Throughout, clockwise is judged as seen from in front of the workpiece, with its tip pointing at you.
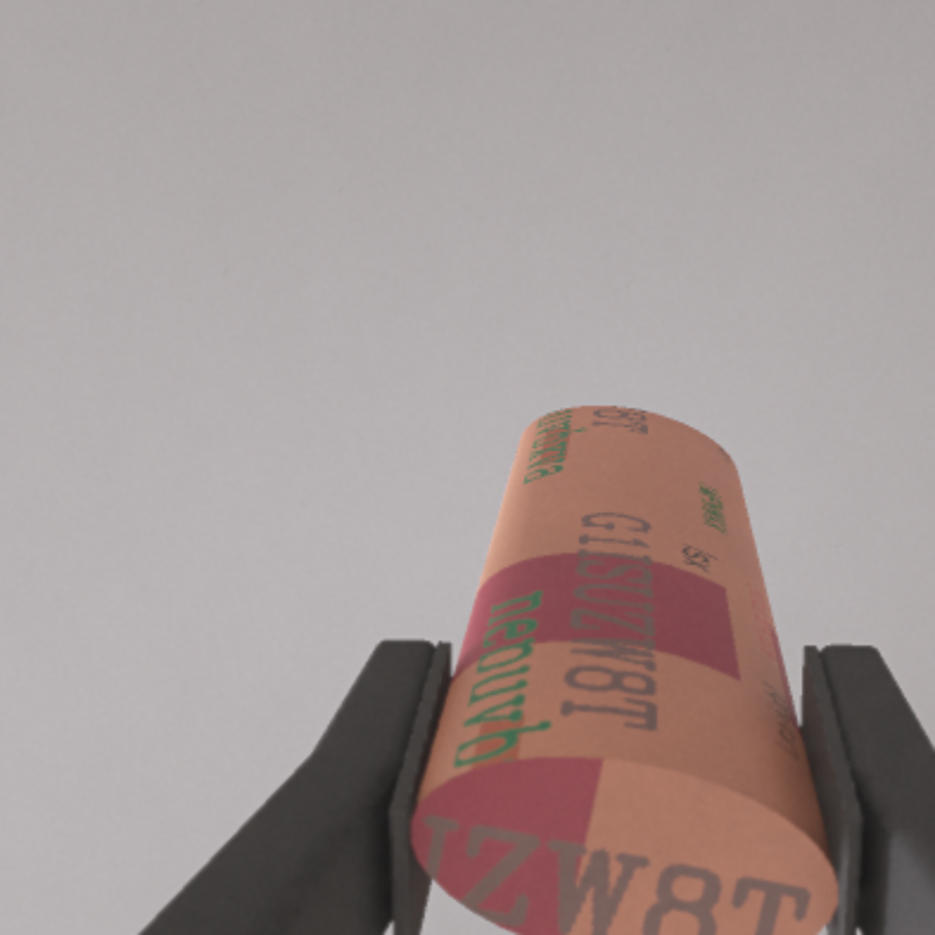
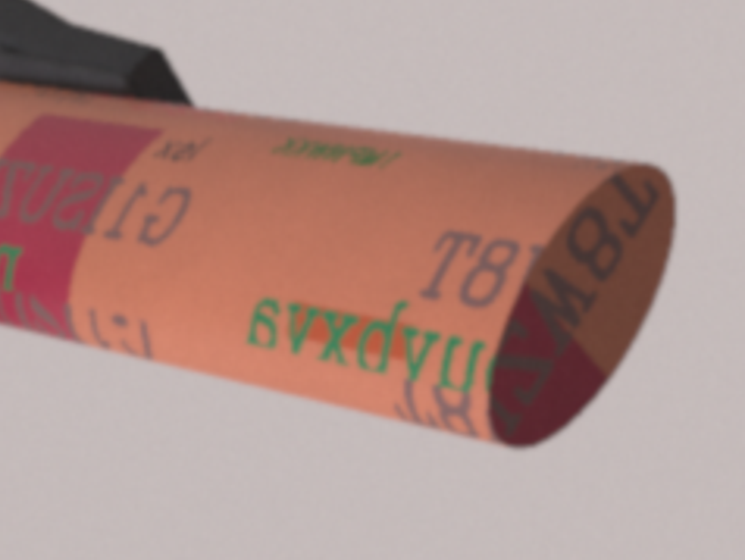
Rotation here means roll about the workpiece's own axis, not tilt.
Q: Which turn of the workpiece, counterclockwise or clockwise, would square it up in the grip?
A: clockwise
